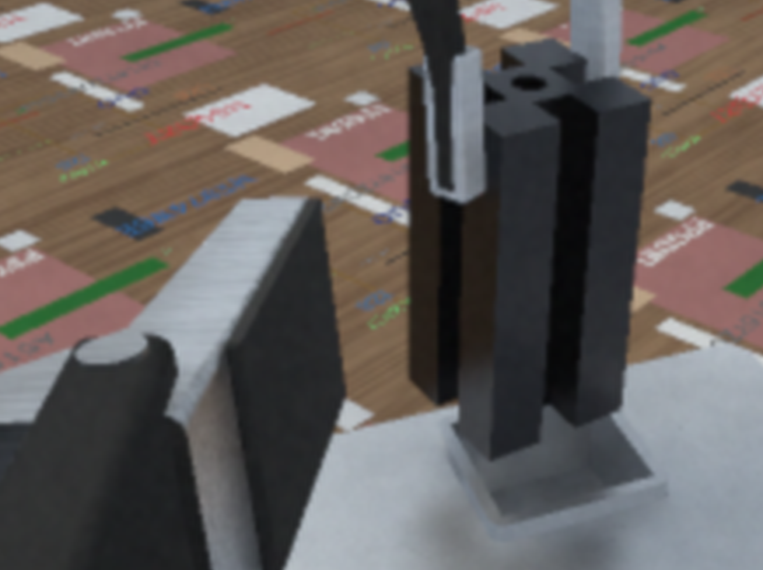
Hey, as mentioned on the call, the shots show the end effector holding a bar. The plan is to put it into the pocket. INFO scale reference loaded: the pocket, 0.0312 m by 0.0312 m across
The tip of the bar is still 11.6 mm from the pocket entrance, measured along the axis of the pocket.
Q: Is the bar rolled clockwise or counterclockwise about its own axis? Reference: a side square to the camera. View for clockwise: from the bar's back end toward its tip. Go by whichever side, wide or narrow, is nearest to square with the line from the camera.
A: Counterclockwise
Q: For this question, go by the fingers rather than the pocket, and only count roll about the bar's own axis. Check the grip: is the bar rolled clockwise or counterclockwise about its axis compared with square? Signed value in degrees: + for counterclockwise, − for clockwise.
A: -19
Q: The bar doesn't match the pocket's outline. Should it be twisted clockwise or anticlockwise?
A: clockwise
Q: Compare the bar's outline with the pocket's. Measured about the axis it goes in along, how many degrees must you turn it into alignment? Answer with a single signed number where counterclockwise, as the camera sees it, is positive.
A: -13 degrees
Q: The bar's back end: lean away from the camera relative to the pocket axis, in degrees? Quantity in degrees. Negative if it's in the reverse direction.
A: -2
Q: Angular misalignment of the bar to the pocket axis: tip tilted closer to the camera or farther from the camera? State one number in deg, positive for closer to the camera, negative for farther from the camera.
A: -2
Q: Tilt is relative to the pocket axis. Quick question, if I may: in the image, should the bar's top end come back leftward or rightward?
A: It should come back 3° leftward.
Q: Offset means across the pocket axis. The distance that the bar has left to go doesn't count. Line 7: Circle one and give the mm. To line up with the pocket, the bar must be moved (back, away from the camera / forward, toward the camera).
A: Forward, toward the camera, 2.6 mm
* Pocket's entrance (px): [549, 449]
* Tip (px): [514, 393]
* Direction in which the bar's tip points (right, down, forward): [-0.08, 0.86, 0.51]
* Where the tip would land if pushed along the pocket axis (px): [514, 441]
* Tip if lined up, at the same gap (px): [549, 401]
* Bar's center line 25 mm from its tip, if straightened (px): [512, 283]
